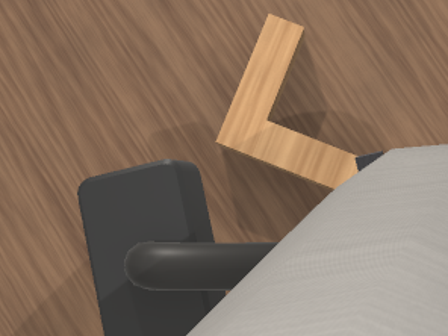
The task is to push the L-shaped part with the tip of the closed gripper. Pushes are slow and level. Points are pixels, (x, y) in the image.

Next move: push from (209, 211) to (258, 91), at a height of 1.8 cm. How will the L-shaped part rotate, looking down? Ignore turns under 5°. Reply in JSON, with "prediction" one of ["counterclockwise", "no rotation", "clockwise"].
{"prediction": "clockwise"}
